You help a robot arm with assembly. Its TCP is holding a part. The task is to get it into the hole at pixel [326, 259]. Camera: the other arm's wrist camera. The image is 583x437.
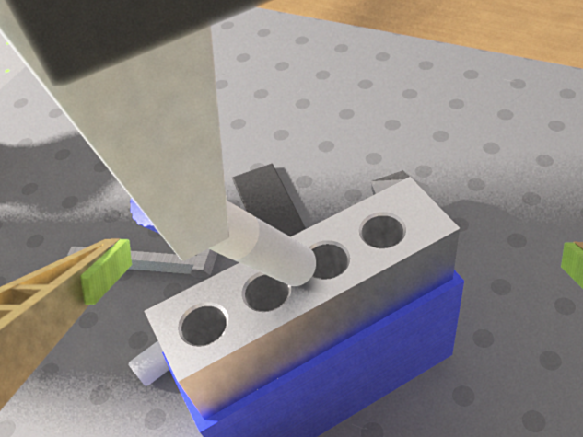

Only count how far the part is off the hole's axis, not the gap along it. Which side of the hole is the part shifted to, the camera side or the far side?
The camera side, 2.9 mm.
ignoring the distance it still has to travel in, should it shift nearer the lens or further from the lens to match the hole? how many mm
further from the lens, 2.9 mm
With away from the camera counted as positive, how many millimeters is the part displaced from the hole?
-2.9 mm
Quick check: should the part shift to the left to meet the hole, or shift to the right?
It should shift to the right.
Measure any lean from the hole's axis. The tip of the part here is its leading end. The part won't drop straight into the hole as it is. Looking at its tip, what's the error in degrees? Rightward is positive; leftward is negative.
+28°
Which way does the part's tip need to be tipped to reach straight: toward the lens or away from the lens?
Toward the lens, by 10°.
